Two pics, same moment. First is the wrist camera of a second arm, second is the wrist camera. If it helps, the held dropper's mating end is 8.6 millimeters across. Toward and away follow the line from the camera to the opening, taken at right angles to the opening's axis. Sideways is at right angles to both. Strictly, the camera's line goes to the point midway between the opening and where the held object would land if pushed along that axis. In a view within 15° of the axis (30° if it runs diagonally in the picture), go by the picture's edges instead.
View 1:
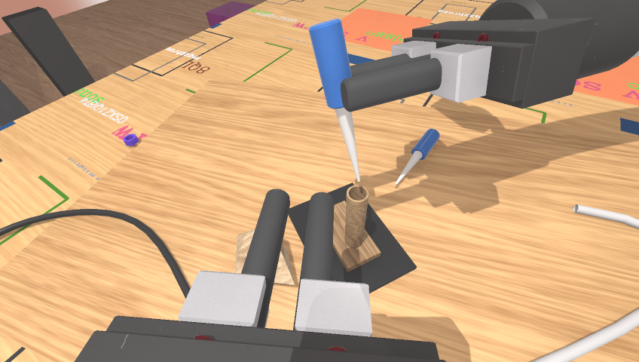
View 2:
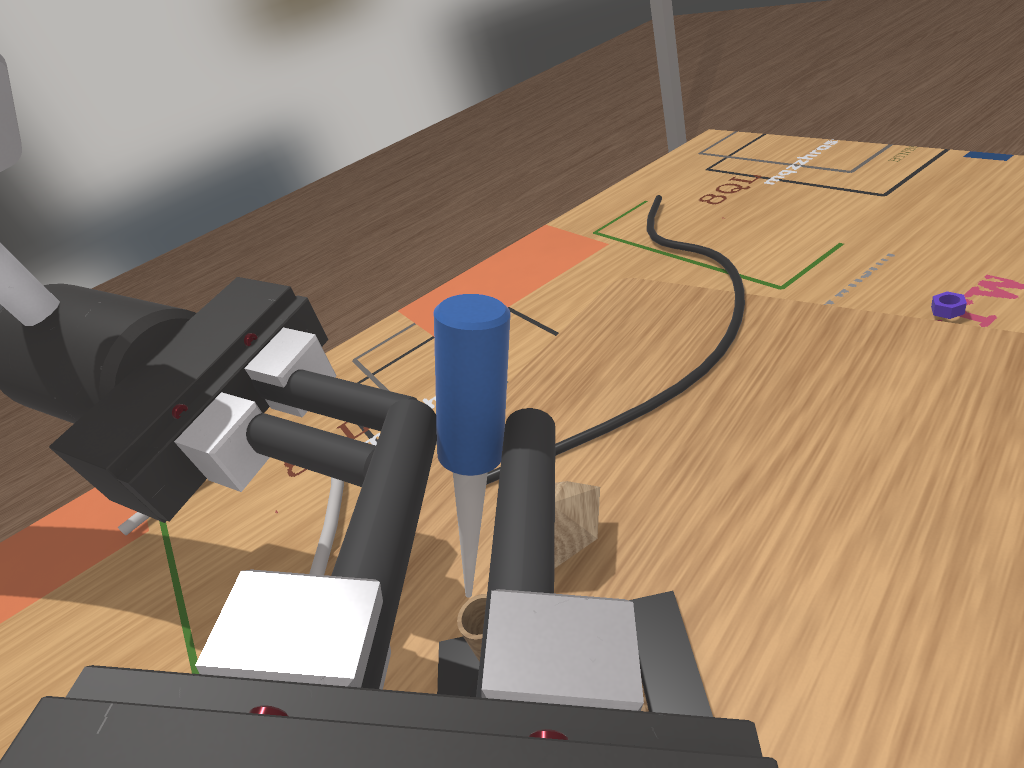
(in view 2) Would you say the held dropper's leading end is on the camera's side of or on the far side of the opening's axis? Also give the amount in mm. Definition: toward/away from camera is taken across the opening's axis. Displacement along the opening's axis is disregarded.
0 mm

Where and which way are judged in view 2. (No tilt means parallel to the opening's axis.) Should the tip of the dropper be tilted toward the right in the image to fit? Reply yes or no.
yes

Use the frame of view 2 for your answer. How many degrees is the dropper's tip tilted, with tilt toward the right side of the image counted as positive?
-19°

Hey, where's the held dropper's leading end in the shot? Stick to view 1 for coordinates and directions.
[358, 180]

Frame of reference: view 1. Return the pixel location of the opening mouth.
[357, 193]

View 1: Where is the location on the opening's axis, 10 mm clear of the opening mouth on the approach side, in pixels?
[358, 182]

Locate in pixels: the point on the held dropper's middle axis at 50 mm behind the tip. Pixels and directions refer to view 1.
[340, 98]

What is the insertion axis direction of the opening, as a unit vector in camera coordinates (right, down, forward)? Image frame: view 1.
[0.05, 0.67, 0.74]

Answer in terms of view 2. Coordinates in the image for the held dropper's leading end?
[468, 595]

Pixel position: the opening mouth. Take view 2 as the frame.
[480, 615]

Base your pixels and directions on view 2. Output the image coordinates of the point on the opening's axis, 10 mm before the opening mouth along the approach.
[468, 596]

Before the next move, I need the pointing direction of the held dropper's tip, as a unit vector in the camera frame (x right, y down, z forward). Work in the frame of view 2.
[-0.05, 0.84, 0.54]

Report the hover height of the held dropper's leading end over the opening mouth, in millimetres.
11 mm

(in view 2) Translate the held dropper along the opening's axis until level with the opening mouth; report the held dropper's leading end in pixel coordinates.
[481, 616]

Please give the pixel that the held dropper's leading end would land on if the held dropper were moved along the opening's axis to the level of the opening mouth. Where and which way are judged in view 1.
[357, 192]

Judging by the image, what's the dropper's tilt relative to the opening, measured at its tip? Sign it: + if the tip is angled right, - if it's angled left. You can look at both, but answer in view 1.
14°
